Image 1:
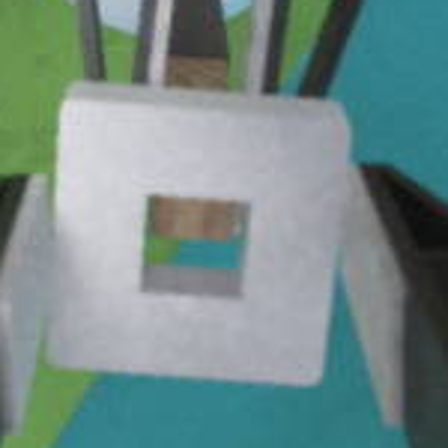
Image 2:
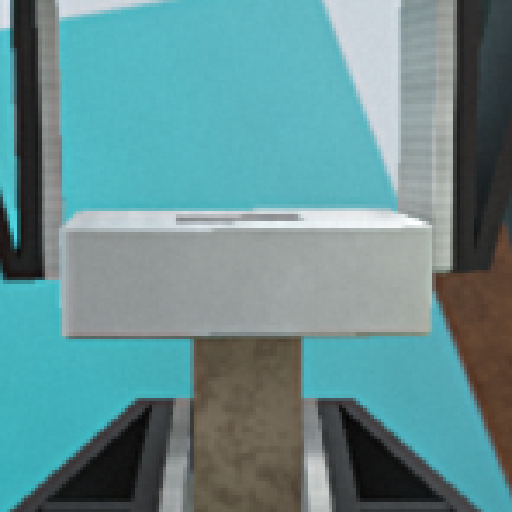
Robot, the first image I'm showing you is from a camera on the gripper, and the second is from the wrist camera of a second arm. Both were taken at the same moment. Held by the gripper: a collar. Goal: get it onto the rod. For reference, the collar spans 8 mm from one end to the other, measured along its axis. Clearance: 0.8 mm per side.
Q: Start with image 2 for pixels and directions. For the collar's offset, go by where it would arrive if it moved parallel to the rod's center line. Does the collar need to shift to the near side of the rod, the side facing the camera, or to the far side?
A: near
